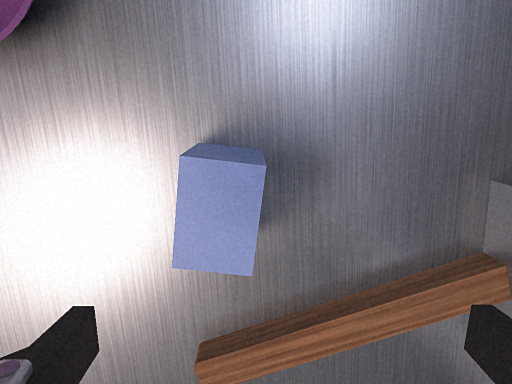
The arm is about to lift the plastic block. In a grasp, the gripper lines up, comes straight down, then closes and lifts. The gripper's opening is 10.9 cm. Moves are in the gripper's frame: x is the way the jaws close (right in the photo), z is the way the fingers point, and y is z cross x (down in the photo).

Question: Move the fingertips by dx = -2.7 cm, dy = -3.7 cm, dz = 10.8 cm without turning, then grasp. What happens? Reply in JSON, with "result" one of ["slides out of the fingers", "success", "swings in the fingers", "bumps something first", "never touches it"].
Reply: {"result": "success"}
